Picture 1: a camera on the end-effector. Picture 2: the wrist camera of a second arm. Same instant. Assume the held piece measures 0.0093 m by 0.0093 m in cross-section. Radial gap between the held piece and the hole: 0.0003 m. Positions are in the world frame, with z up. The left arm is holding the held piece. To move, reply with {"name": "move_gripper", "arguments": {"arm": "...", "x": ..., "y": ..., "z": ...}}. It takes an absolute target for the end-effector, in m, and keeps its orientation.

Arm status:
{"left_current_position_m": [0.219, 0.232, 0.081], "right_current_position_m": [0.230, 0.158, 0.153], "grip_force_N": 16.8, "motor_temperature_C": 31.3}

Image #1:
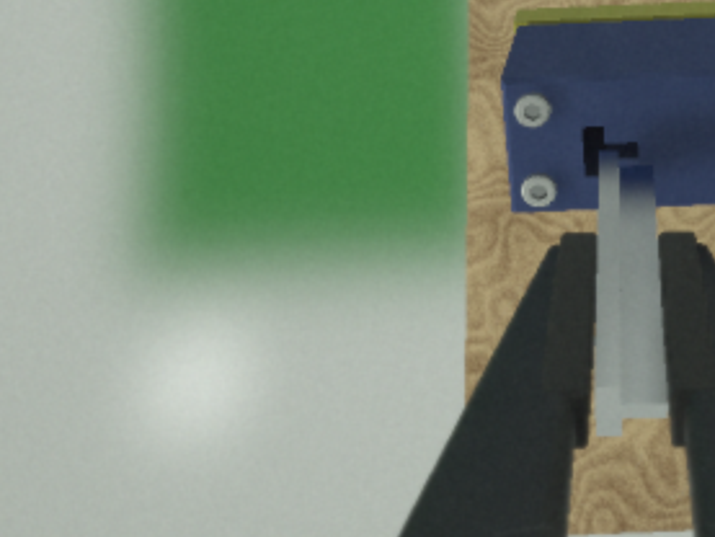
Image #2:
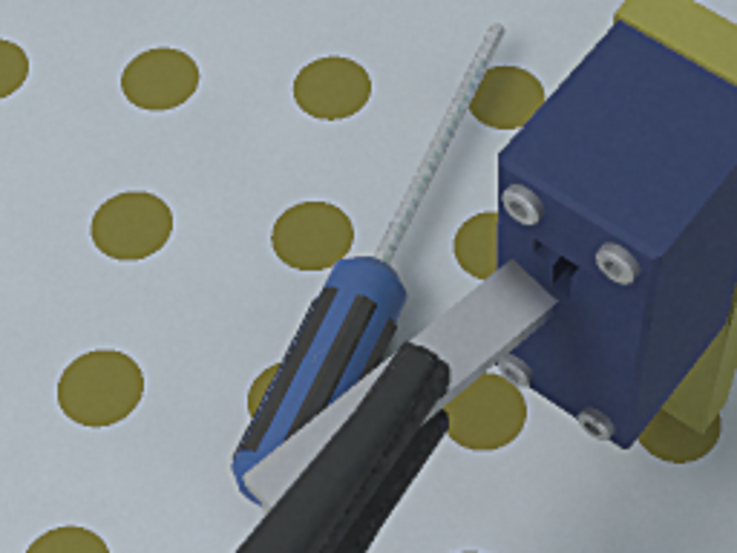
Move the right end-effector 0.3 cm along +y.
{"name": "move_gripper", "arguments": {"arm": "right", "x": 0.230, "y": 0.161, "z": 0.153}}
